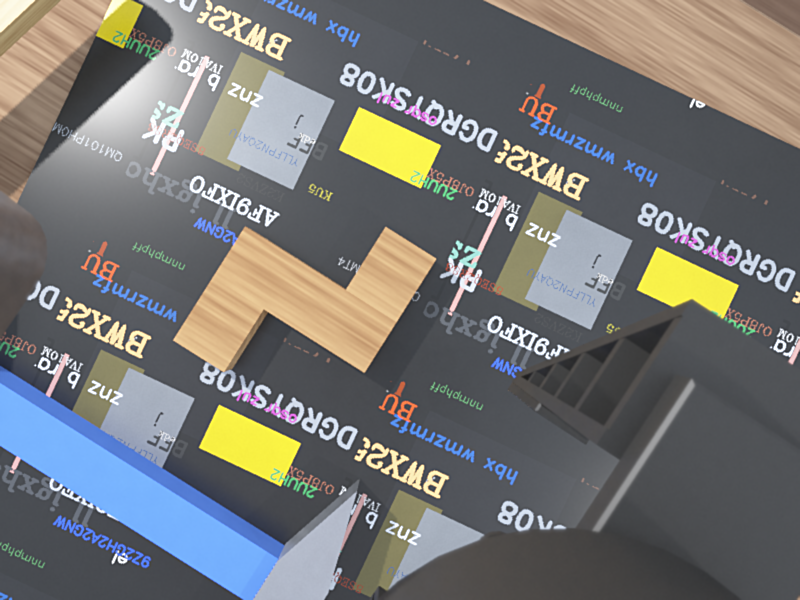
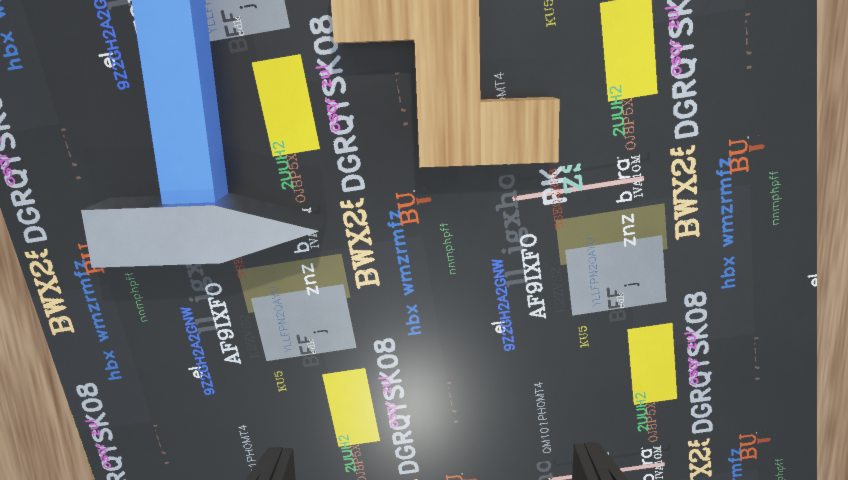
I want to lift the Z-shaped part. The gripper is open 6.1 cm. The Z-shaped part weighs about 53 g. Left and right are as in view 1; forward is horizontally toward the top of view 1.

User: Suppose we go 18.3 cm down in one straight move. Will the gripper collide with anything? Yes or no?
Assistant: No
